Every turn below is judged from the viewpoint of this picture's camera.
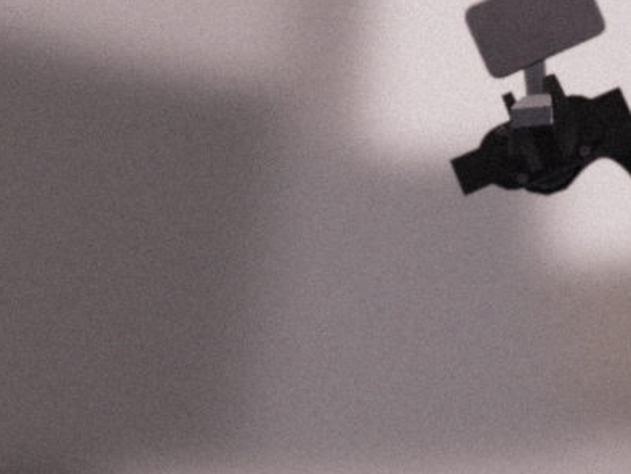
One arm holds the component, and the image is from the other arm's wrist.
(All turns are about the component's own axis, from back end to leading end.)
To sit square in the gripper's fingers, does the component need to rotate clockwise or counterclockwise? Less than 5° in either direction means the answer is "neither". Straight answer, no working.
counterclockwise

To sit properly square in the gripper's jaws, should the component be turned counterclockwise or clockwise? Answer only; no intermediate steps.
counterclockwise
